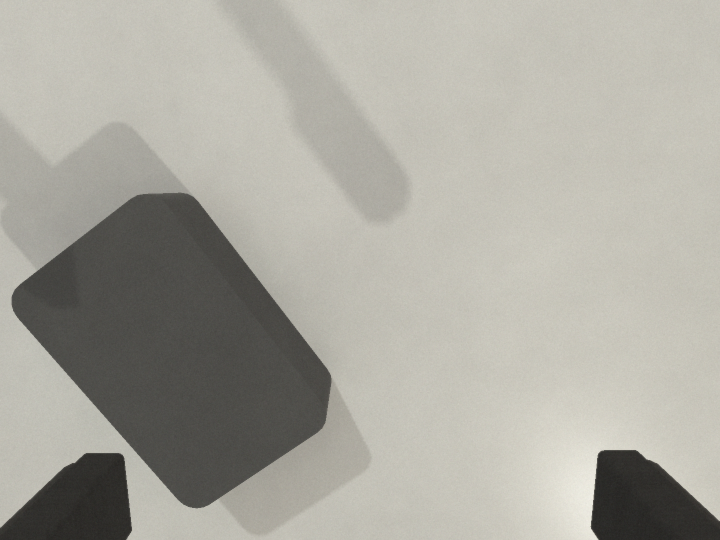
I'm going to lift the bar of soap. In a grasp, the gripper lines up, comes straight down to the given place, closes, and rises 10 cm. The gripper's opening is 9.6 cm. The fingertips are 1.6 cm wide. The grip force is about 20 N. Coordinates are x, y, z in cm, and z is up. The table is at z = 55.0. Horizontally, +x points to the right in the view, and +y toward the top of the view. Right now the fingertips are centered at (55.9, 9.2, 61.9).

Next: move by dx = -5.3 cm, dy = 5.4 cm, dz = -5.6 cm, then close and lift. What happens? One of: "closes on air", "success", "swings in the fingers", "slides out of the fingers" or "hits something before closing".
slides out of the fingers
